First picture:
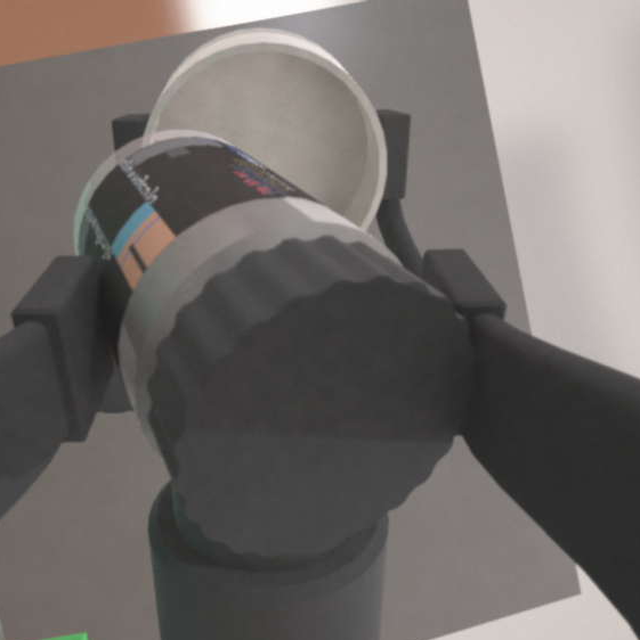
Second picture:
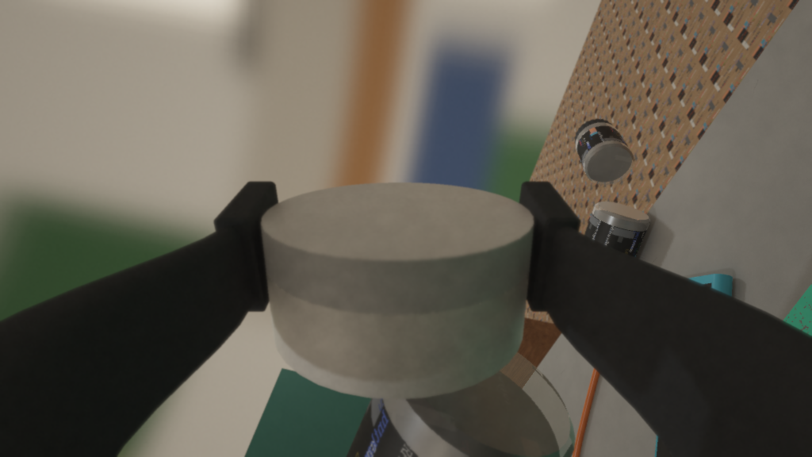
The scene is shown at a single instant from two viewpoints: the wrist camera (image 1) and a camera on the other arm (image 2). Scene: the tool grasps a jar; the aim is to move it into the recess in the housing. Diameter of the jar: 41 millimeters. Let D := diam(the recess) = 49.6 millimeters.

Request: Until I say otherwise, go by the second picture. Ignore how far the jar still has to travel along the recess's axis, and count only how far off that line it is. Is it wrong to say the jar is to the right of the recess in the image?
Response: No
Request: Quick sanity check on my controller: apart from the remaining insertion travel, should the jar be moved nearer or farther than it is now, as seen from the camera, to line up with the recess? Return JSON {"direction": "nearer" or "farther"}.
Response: {"direction": "farther"}
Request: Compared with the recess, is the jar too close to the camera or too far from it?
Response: Too close
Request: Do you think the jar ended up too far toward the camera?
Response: Yes
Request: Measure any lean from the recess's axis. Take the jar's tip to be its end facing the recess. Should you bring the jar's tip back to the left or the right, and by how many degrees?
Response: The left, 20.6°
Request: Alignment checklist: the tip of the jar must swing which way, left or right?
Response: left
